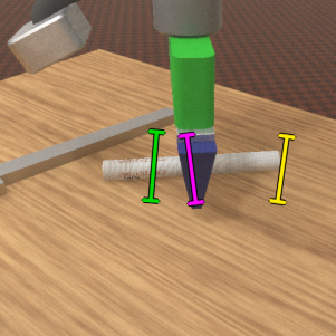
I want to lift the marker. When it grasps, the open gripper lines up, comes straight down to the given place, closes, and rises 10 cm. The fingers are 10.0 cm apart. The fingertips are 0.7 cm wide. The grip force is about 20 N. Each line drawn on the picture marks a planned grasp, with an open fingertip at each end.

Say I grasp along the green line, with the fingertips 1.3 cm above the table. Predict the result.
It slips out of the fingers as they lift.
